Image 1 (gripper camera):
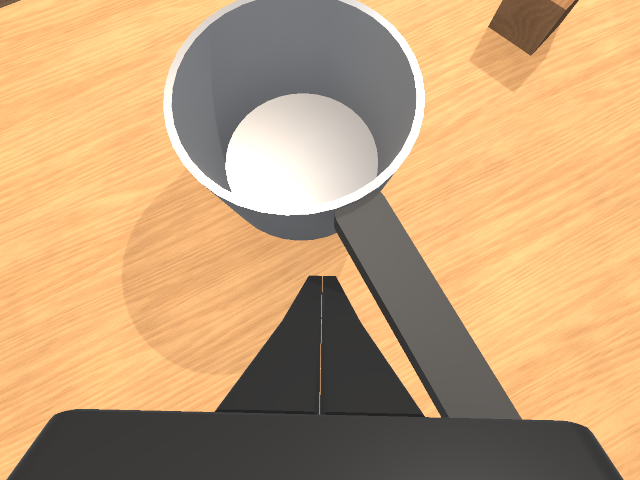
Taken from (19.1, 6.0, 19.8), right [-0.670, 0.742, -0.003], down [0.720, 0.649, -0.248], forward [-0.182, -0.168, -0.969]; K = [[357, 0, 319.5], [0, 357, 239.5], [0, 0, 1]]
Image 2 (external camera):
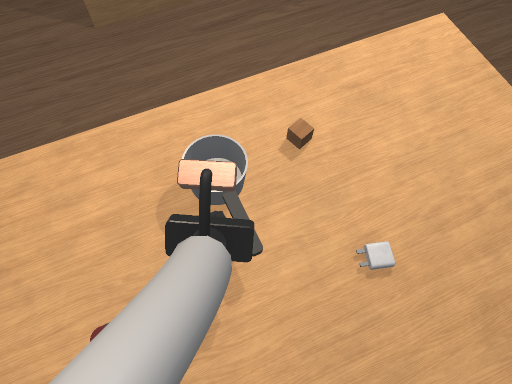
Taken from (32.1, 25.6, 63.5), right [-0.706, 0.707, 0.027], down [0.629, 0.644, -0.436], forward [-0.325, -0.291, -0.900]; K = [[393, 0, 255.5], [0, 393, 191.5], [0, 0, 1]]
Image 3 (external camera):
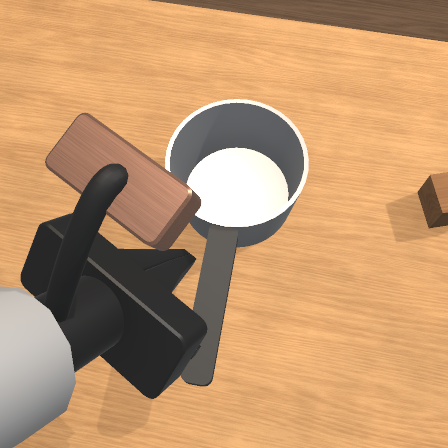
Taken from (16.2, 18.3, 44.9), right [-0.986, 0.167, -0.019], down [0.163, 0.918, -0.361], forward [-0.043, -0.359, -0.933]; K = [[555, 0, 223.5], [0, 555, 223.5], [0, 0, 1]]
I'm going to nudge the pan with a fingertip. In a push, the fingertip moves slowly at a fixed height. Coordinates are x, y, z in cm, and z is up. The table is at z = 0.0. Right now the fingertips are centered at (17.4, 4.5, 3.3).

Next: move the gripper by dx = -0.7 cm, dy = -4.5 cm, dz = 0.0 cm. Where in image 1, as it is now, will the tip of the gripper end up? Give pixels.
(263, 207)

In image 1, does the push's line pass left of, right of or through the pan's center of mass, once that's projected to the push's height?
Left of it

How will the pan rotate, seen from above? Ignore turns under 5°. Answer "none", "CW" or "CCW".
CW

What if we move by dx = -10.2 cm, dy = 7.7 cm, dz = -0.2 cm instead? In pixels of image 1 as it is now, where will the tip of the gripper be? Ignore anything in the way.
(581, 231)

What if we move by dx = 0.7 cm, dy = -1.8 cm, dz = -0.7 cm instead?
(284, 268)
